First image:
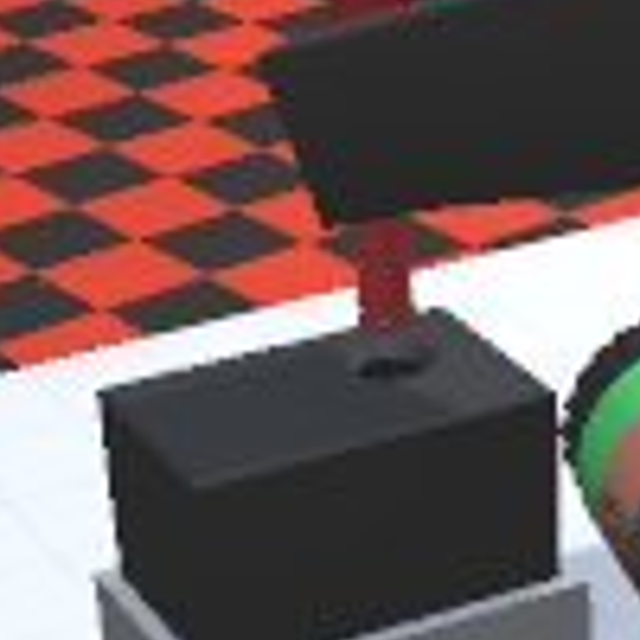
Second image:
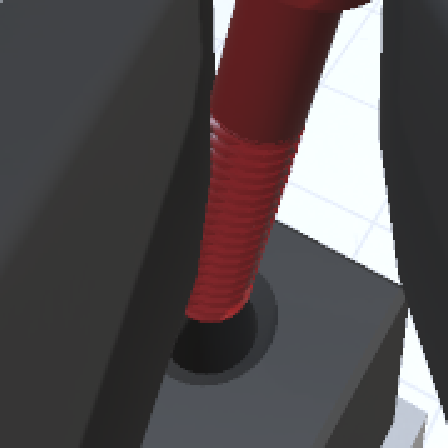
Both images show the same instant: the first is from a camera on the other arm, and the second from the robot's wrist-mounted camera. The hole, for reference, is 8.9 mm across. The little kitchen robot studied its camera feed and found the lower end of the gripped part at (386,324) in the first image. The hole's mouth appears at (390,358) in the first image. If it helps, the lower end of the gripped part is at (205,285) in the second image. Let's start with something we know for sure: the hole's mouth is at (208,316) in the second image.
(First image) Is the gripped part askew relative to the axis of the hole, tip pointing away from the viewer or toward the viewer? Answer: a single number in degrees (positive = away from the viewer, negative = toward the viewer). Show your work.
If it were straight, the gripped part would be seen about 65° from end-on
It's seen about 81° from end-on
Its tail end leans 81 - 65 = 16° away from the viewer, so its tip points toward the viewer
Answer: -16

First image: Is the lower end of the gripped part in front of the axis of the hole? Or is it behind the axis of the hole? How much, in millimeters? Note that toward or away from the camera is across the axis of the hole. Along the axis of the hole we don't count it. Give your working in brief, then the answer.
The first image: tip at (386,324), hole at (390,358)
The second image: tip at (205,285), hole at (208,316)
Let g be the gap along the axis, d the offset away from the first image's camera, and s the offset to the right in the first image
s ≈ -0.2 mm
In the first image it looks 4.5 mm out along the axis: 0.9 g + 0.43 d = 4.5
In the second image it looks 0.1 mm across the axis (right is positive): 0.91 d + 0.42 s = 0.1
Solving: g = 4.9 mm, d = 0.2 mm
Answer: 0.2 mm behind

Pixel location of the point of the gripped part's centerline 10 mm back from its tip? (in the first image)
(383,247)

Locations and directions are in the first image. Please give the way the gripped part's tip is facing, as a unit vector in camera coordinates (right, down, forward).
[0.00, 0.95, 0.31]

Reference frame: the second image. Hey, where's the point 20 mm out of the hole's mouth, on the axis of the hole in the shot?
(195,187)

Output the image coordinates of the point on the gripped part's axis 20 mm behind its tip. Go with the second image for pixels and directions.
(253,125)

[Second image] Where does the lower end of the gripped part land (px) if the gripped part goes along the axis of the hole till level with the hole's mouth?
(208,313)

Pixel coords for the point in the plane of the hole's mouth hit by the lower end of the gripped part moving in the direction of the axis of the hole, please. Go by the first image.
(388,358)

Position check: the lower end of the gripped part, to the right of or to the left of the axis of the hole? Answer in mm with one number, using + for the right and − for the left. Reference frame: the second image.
0.1

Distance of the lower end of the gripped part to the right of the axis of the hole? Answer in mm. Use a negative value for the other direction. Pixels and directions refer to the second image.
0.1
